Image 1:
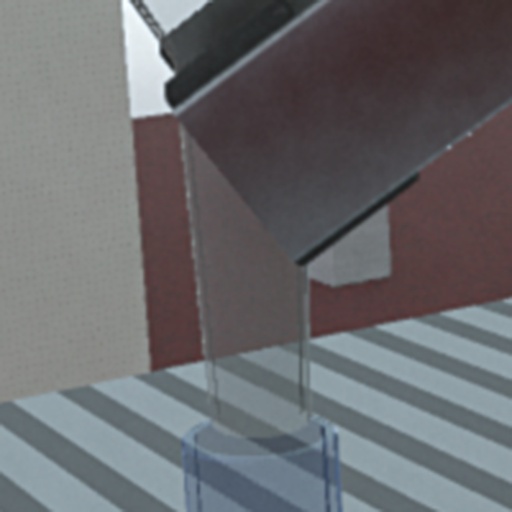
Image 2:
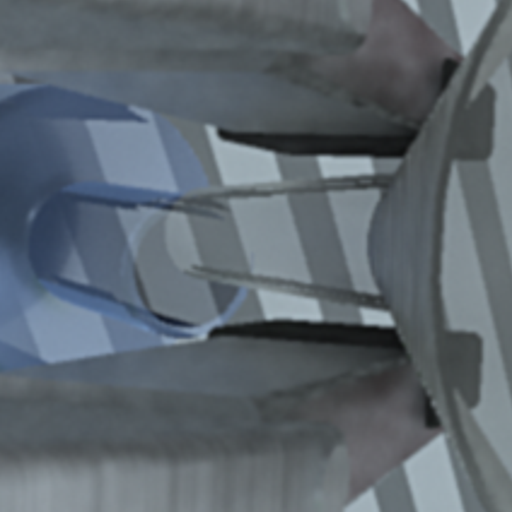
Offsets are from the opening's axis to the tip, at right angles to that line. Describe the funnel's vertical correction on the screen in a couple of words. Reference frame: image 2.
Move it down
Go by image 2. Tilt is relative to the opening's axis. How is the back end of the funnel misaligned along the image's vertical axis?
Tilted up
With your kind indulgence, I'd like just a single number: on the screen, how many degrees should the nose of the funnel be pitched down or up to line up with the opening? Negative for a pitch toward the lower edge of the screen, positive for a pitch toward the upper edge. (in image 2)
+4°
